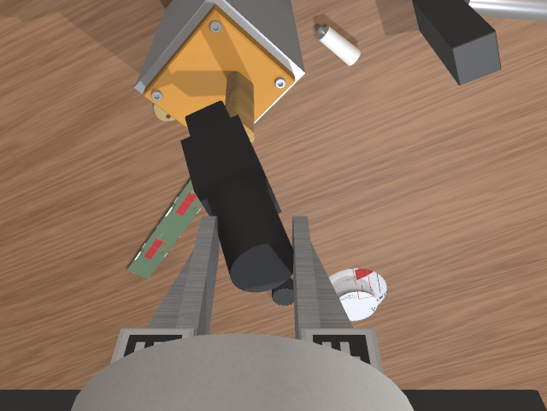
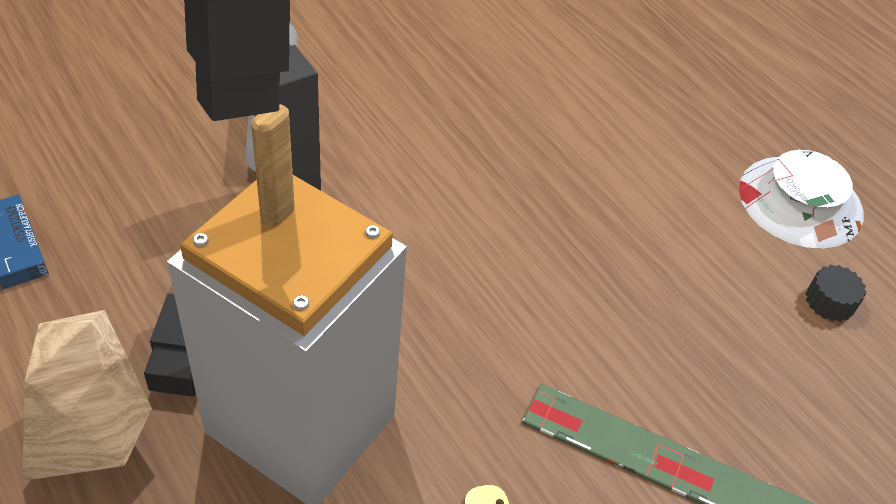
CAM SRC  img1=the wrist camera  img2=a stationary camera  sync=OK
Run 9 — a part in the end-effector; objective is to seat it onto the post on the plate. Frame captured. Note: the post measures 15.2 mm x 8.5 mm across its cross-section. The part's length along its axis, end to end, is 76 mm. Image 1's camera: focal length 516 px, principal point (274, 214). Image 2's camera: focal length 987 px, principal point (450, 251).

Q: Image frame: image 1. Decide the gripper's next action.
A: Tilt the part's tail end 14.3° left and 2.4° to the near side, pivoting on its leading end. Roll it 27.8° counterclockwise, as seen from its tail end. Move the part 10.3 mm right and 8.6 mm to the far side. Then slide it straight on.
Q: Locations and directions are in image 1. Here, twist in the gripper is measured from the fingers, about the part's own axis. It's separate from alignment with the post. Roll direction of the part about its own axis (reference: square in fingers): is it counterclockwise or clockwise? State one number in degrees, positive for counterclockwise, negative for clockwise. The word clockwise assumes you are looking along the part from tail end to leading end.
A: +18.3
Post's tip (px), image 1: (238, 134)
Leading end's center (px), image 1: (214, 130)
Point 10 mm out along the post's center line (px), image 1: (238, 146)
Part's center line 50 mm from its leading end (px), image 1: (243, 211)
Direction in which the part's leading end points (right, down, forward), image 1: [-0.28, -0.66, 0.70]
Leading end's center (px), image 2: (238, 105)
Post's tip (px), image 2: (269, 114)
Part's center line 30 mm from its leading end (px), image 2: (236, 18)
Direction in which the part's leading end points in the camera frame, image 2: [-0.11, 0.81, 0.58]
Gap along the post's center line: 13.2 mm
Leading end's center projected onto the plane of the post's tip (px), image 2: (241, 134)
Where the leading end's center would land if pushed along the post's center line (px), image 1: (215, 114)
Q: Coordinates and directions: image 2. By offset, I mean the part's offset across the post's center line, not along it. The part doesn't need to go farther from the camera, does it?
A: Yes, it does.
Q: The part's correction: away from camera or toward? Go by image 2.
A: Away from the camera.
